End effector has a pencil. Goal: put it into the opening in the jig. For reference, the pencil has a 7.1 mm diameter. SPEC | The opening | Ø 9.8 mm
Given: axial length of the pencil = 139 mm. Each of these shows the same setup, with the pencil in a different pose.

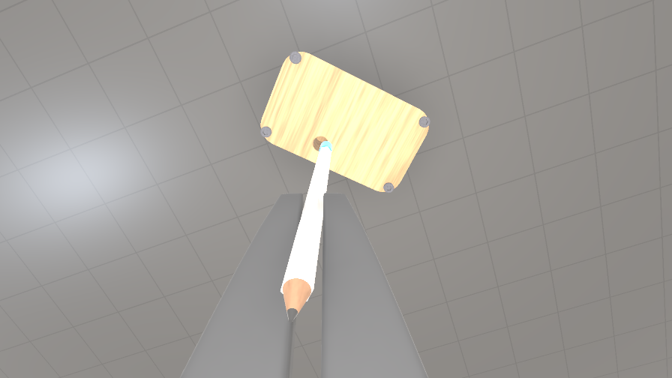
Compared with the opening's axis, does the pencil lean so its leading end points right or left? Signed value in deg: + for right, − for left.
1.8
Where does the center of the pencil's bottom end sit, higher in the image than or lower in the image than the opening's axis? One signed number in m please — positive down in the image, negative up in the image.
-0.0005
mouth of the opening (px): [320, 144]

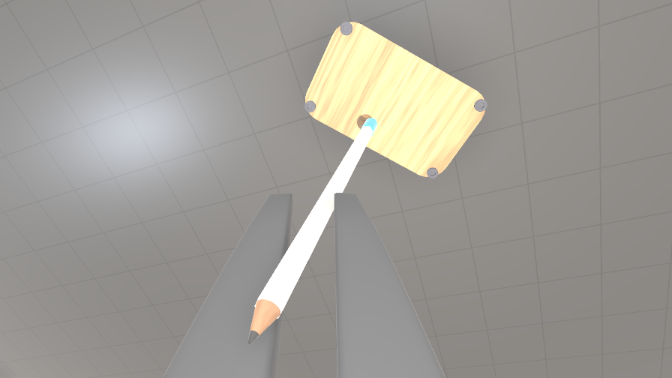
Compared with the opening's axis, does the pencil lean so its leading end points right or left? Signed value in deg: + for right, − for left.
8.7
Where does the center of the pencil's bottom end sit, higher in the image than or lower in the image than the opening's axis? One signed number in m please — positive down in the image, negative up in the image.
-0.0021
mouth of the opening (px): [365, 122]
